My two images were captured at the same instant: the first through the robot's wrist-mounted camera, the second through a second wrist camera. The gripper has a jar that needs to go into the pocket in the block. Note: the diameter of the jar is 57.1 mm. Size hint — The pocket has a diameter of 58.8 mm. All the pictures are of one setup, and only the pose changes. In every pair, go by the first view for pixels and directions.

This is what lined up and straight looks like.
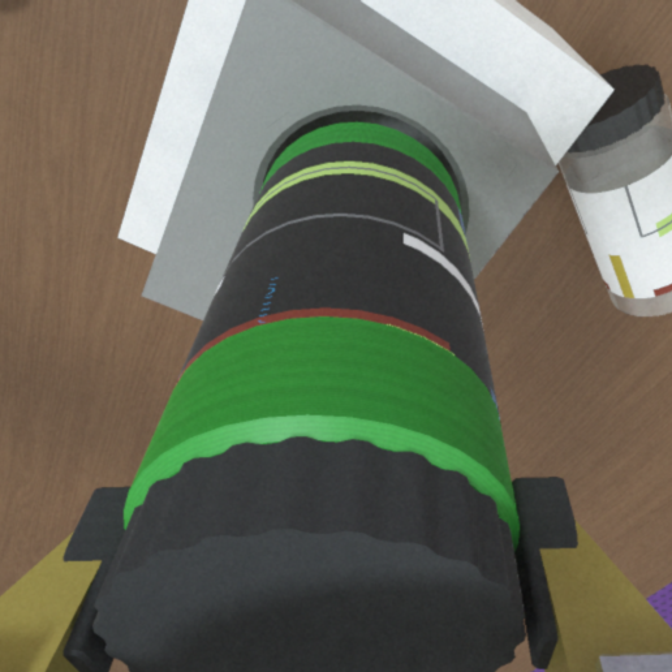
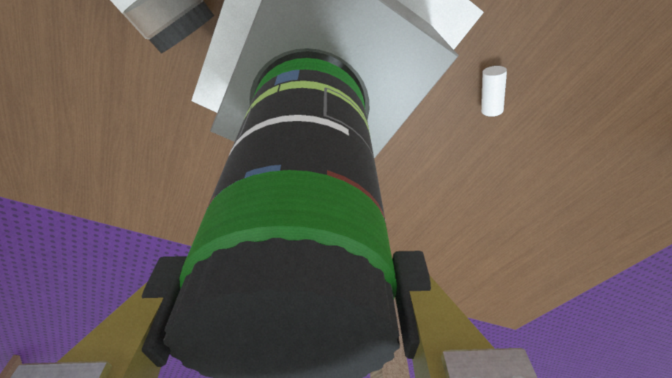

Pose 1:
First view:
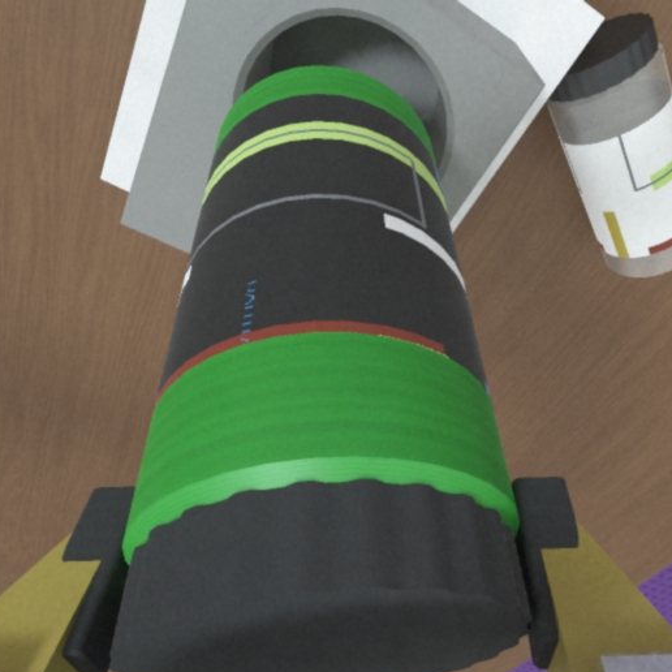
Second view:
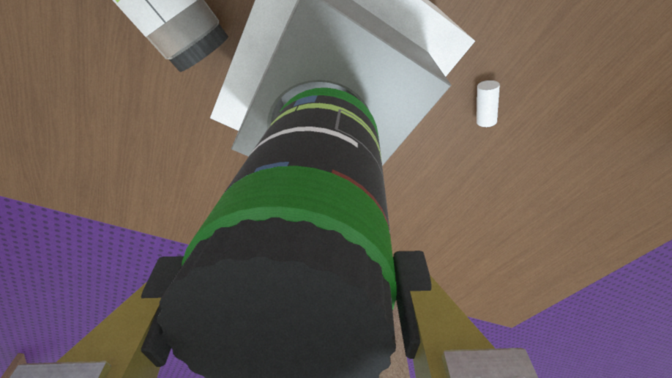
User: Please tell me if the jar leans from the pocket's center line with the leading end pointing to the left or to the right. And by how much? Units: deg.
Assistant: 7.4 degrees left

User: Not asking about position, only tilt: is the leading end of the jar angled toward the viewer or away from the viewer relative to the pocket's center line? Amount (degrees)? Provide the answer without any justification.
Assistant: 7.8 degrees toward

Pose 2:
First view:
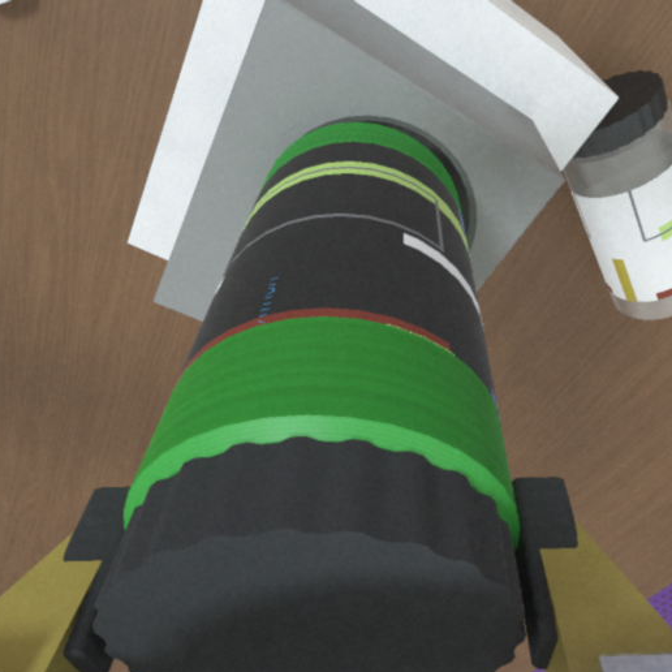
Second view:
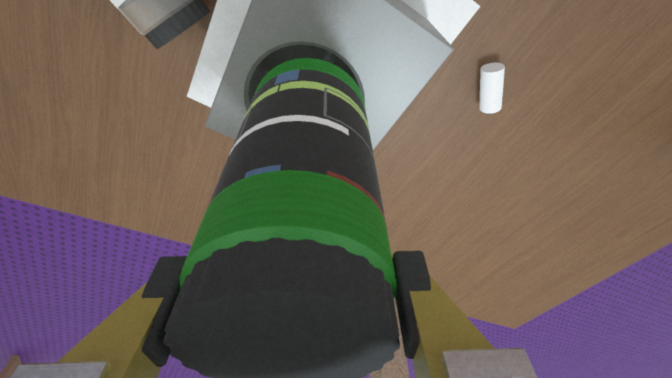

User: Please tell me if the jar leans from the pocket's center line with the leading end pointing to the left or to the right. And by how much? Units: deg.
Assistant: 0.0 degrees

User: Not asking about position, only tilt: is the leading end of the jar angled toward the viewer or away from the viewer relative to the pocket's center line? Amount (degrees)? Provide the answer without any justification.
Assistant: 0.0 degrees

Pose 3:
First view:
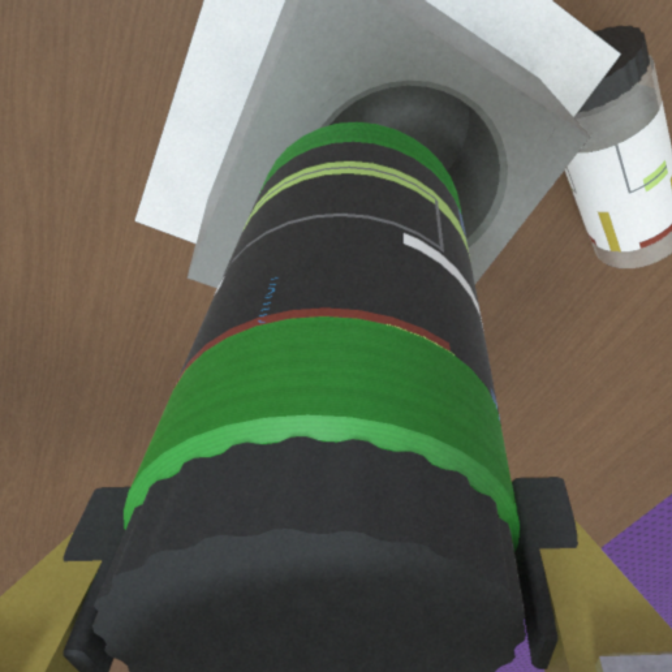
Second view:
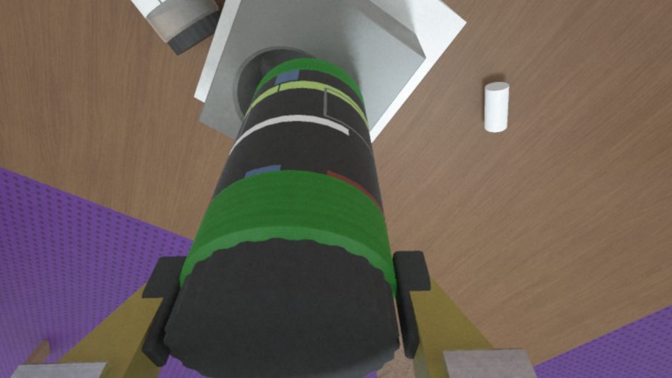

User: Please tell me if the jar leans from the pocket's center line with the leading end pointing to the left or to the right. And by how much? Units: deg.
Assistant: 6.0 degrees right

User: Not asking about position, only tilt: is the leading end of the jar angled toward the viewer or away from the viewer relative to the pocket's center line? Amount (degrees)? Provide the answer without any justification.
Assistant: 4.4 degrees away
